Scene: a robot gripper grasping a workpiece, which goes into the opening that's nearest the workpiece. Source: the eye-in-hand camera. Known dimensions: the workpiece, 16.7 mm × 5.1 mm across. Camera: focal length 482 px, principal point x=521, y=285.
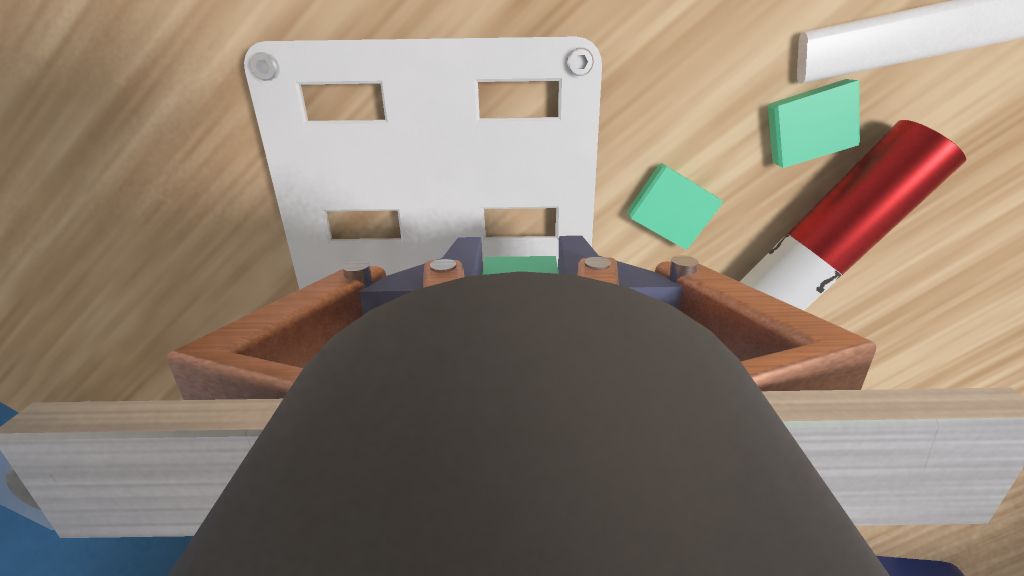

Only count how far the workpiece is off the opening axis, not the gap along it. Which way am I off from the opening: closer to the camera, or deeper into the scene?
Deeper into the scene.

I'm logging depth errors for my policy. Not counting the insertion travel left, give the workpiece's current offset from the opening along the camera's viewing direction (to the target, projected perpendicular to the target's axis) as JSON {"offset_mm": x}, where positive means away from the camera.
{"offset_mm": 2}
